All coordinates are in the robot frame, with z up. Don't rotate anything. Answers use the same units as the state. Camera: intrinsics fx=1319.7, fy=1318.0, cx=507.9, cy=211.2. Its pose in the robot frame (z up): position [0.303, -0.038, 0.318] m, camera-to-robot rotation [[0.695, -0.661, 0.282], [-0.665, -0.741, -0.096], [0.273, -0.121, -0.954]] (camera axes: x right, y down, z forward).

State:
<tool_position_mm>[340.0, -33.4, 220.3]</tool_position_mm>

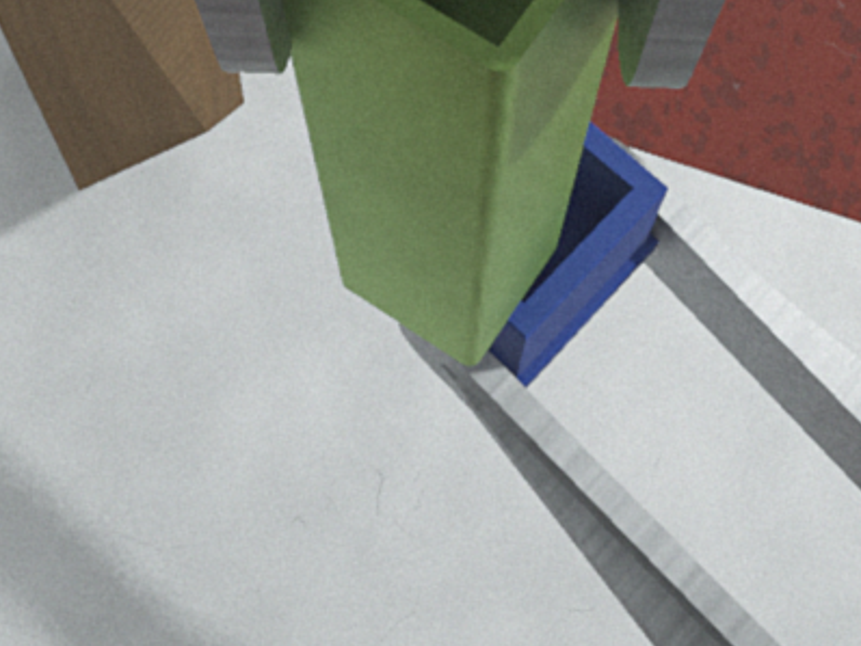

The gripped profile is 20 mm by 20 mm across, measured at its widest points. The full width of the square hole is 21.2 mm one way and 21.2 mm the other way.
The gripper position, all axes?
[340.0, -33.4, 220.3]
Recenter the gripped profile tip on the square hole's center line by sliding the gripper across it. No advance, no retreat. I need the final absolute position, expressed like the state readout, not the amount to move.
[353.2, -32.5, 220.0]
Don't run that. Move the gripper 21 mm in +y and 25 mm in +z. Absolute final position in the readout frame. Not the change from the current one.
[340.0, -12.4, 245.3]
